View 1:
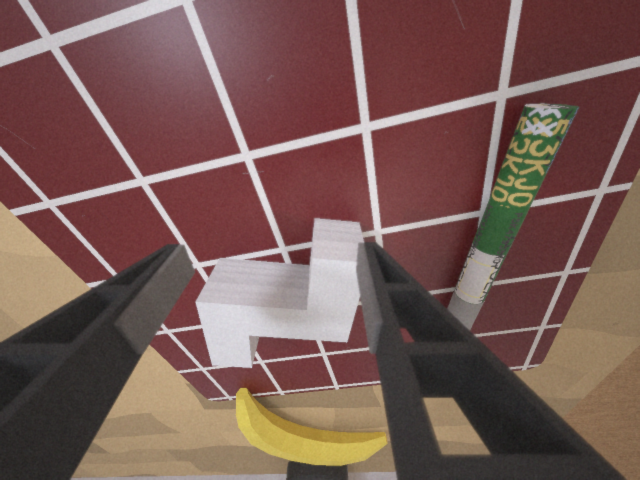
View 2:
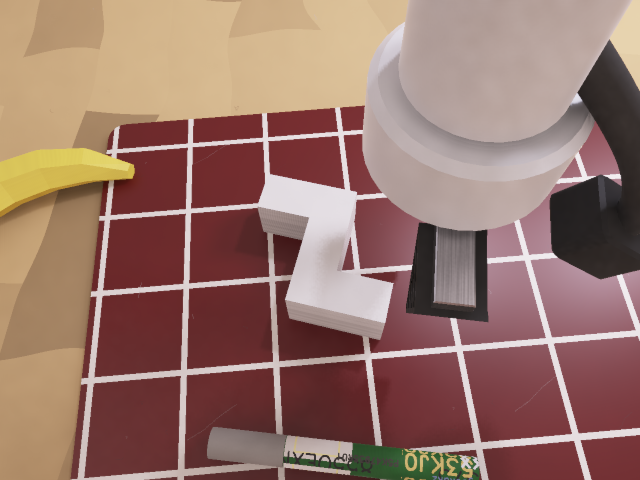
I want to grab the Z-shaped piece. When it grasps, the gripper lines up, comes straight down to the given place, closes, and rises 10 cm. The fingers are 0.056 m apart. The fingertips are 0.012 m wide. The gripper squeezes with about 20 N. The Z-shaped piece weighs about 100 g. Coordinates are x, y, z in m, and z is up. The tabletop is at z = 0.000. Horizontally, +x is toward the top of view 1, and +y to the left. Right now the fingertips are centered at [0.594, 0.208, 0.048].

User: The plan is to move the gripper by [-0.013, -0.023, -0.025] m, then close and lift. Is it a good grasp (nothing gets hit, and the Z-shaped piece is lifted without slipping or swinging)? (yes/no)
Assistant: yes

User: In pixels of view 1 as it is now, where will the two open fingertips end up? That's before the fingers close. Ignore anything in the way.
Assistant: [274, 246] and [400, 245]

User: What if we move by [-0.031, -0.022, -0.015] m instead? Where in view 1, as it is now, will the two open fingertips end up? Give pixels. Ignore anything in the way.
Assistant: [272, 290] and [395, 289]

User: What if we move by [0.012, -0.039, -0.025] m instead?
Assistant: [307, 195] and [450, 193]

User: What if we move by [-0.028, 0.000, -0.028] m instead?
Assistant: [231, 267] and [345, 266]

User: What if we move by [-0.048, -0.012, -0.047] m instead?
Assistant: [267, 271] and [360, 270]
